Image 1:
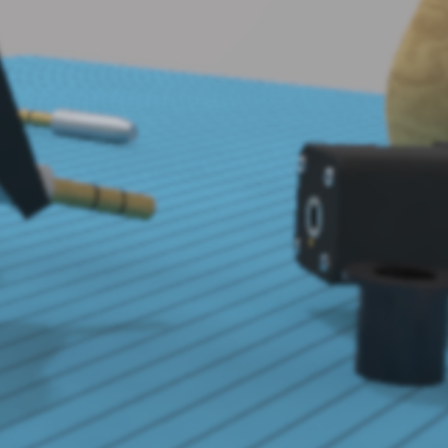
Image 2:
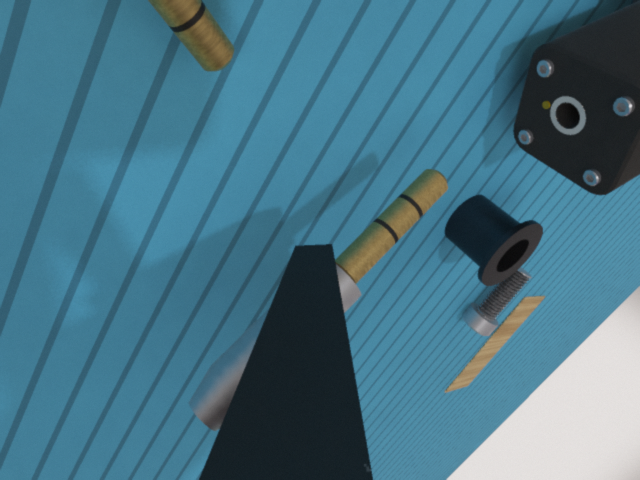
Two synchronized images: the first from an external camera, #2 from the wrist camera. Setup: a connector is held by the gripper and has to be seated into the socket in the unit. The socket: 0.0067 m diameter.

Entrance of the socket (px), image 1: (313, 216)
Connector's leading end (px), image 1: (151, 209)
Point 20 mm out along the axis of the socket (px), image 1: (236, 215)
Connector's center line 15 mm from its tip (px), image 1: (97, 198)
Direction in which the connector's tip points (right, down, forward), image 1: [0.87, 0.24, 0.43]
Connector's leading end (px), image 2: (438, 177)
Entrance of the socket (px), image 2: (567, 115)
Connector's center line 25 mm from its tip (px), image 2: (358, 258)
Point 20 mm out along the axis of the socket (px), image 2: (506, 147)
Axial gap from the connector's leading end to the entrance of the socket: 40.9 mm
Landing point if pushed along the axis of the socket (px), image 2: (573, 107)
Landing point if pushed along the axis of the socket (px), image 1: (310, 212)
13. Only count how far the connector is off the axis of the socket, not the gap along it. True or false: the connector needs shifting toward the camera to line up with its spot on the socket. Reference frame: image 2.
False
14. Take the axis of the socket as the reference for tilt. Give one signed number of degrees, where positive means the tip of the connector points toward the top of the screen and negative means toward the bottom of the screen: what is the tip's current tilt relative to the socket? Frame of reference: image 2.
16
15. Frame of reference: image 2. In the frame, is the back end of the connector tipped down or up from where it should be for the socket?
down
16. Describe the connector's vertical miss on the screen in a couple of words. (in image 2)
Too far up
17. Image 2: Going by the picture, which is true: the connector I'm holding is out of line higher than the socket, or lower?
higher
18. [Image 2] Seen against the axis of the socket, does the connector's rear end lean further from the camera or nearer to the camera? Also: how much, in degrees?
Further, 3°
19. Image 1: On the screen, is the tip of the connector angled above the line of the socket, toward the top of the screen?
No
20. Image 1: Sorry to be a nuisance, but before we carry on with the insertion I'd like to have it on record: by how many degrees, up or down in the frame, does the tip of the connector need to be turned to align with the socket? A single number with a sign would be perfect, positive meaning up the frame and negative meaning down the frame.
+8°
